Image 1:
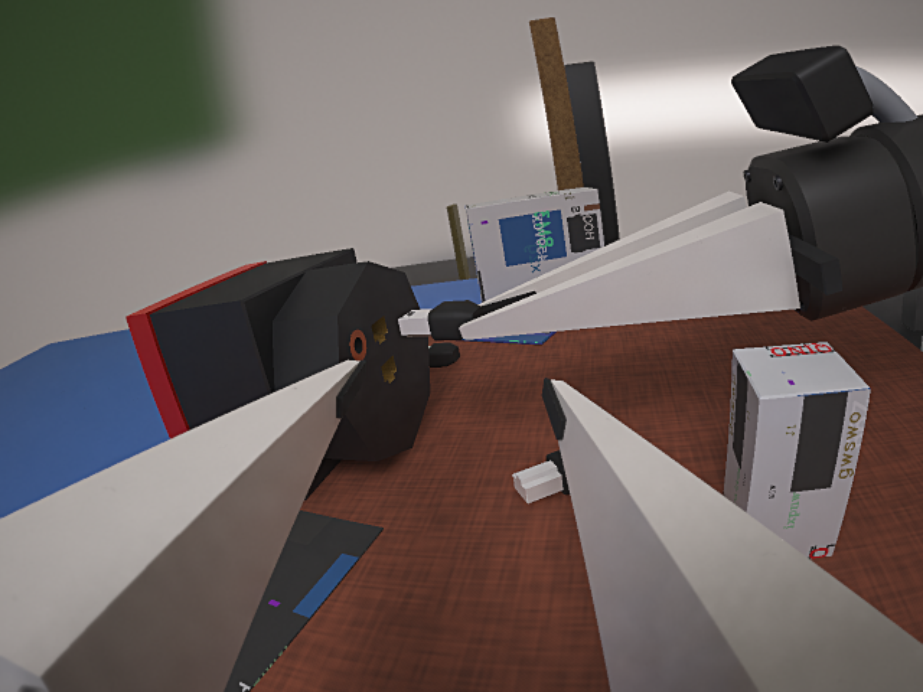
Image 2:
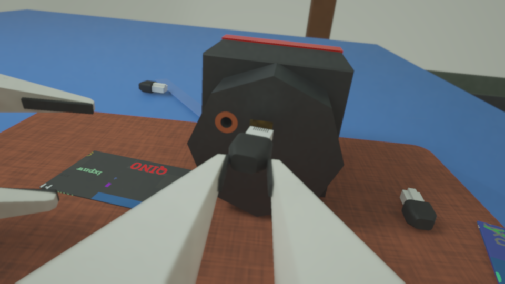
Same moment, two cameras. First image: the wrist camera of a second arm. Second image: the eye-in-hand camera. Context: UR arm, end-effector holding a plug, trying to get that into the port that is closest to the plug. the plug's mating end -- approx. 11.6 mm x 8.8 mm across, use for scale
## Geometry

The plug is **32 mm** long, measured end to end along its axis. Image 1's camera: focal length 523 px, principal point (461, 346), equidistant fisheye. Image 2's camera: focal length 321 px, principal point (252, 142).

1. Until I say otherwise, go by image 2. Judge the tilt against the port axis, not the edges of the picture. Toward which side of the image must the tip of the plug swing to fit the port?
Left

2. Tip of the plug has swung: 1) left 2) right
2

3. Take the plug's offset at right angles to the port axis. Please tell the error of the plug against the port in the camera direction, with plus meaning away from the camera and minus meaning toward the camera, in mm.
-1.6 mm

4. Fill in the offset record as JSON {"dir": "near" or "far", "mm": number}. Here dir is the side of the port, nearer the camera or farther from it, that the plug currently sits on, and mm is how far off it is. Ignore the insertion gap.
{"dir": "near", "mm": 1.6}

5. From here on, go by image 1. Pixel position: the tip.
(406, 322)

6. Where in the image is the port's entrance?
(379, 328)

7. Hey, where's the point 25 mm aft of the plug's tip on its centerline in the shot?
(461, 319)

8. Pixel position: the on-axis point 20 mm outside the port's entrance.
(423, 325)

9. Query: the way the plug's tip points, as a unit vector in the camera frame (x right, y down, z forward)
[-0.89, 0.02, 0.45]

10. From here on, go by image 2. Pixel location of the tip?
(261, 134)

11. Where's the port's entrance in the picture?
(260, 127)

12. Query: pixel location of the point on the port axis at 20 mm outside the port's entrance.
(256, 143)

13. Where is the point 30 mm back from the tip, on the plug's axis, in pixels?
(245, 161)

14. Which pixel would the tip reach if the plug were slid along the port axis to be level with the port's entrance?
(263, 124)

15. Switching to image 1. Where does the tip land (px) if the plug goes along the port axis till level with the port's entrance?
(380, 324)
